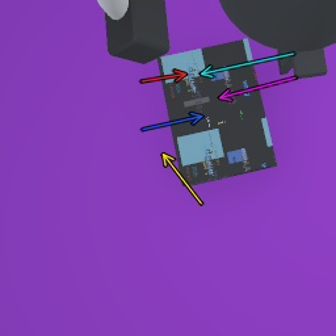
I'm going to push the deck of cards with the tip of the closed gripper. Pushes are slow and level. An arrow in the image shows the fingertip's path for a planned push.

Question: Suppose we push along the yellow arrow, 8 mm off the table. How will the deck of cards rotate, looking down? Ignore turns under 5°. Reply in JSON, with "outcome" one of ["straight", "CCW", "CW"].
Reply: {"outcome": "CW"}
